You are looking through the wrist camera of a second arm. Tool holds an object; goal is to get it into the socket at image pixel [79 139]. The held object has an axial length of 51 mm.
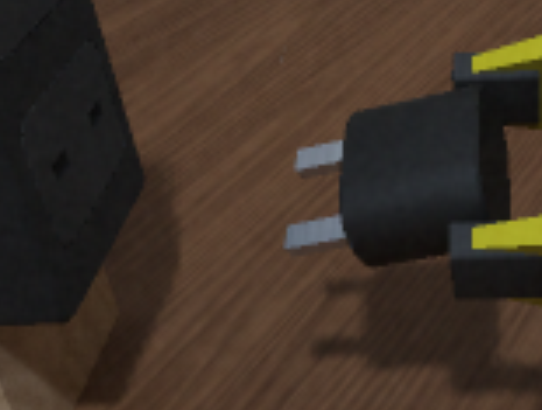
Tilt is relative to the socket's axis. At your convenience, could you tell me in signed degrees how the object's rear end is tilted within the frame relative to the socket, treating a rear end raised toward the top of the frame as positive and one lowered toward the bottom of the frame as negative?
+9°

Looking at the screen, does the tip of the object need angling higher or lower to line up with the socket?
Higher

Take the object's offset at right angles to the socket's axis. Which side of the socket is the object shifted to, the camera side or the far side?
The far side, 4.6 mm.

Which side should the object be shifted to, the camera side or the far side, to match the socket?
The camera side, 4.6 mm.

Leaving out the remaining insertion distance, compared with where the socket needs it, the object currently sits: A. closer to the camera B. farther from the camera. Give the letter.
B

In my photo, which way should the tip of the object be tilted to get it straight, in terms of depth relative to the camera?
Toward the camera

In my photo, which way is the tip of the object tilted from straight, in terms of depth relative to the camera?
Away from the camera

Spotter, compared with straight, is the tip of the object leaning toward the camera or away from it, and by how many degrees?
Away from the camera, 12°

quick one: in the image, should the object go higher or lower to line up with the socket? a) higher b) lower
a

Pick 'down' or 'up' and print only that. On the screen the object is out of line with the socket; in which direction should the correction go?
up

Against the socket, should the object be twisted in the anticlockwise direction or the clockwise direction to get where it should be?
clockwise

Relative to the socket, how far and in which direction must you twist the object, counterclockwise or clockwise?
Twist it 20° clockwise.

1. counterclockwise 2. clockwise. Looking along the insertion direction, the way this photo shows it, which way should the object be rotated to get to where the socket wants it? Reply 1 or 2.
2
